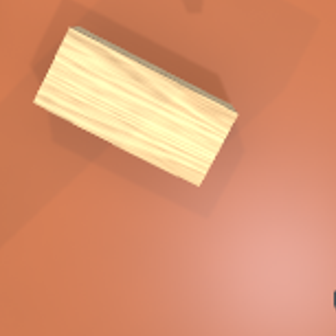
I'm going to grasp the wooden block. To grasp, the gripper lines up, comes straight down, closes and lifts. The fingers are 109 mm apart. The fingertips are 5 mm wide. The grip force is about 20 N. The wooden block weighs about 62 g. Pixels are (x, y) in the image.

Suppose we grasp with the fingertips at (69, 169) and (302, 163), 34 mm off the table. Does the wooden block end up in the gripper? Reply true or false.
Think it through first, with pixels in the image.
Way in: clear.
Between the pads: nothing. They close 4 mm short of it.
Answer: false
